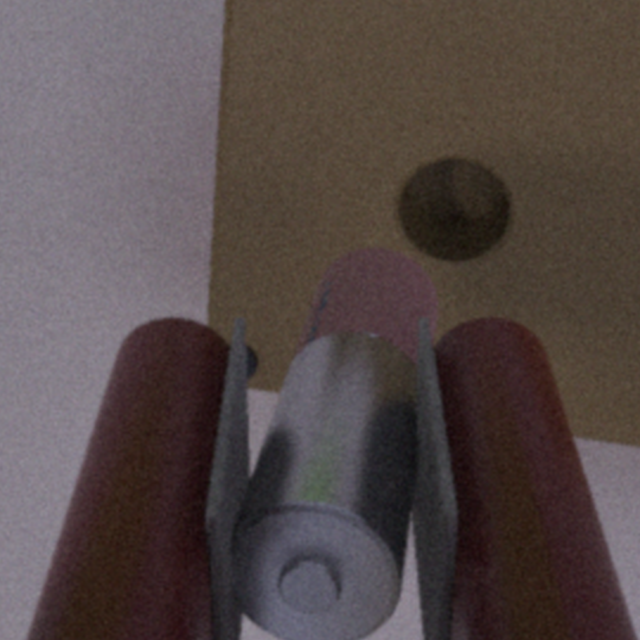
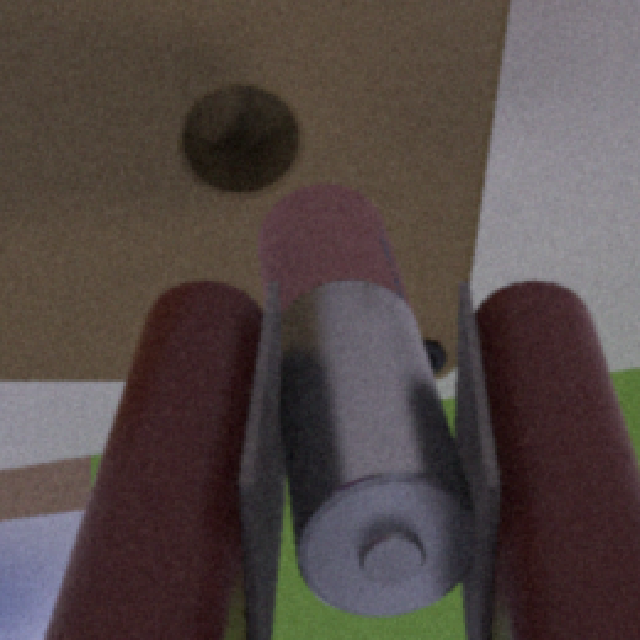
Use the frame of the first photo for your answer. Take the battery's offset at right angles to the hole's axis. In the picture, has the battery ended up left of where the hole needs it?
Yes
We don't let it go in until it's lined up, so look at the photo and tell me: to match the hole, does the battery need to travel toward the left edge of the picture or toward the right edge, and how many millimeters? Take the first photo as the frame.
Toward the right edge, 7.6 mm
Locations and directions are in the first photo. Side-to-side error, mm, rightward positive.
-7.6 mm
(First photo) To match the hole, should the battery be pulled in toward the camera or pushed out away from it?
Pulled in
